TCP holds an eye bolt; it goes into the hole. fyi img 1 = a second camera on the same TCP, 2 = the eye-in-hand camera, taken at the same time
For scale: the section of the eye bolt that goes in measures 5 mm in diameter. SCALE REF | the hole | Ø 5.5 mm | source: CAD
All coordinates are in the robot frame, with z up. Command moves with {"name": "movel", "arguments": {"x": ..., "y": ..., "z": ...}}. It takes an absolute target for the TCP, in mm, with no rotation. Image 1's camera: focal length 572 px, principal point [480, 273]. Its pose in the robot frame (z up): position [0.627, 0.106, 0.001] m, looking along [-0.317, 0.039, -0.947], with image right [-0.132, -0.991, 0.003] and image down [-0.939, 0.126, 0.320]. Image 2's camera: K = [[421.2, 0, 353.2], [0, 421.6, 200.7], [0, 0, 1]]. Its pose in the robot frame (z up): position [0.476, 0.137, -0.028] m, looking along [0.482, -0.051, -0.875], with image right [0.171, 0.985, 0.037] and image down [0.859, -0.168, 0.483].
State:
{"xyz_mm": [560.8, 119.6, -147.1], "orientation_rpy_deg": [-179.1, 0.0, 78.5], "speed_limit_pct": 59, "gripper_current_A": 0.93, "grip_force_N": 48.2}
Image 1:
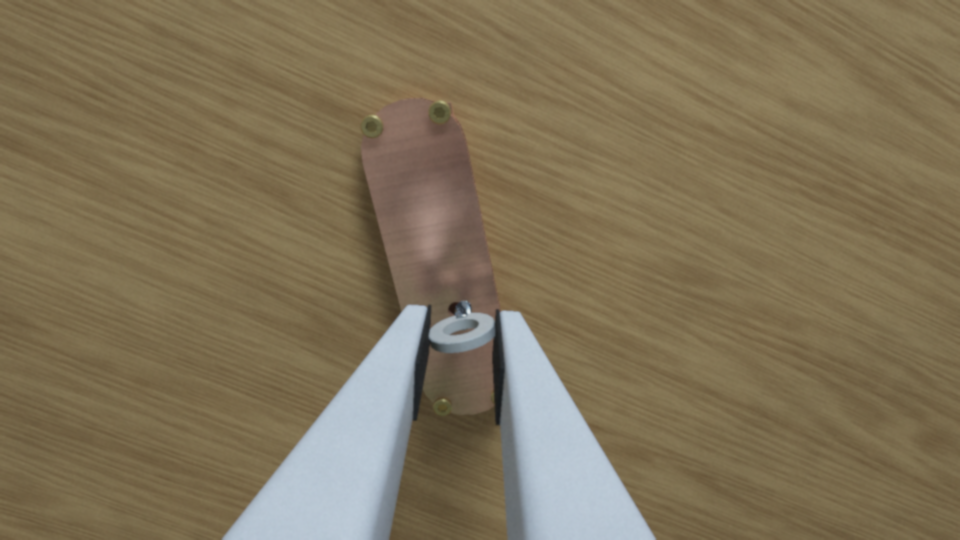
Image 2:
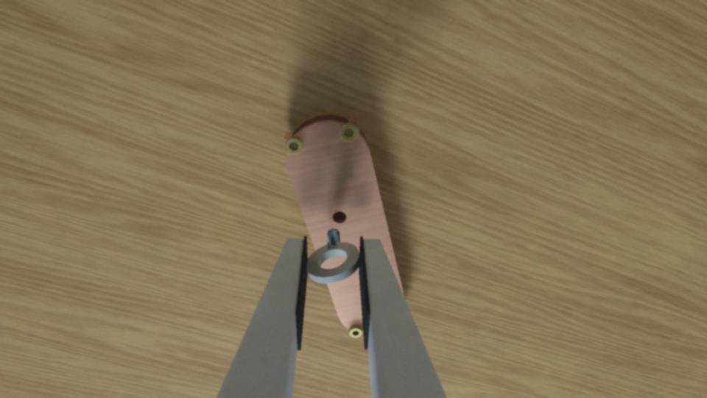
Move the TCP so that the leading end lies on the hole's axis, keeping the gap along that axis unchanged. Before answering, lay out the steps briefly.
Now at [560.8, 119.6, -147.1]
Move by [-2.8, 2.9, 0.0]
x: 560.8 - 2.8 = 558.0
y: 119.6 + 2.9 = 122.5
z: -147.1 + 0.0 = -147.1
Answer: {"name": "movel", "arguments": {"x": 558.0, "y": 122.5, "z": -147.1}}

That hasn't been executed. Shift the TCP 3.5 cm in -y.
{"name": "movel", "arguments": {"x": 560.8, "y": 84.6, "z": -147.1}}
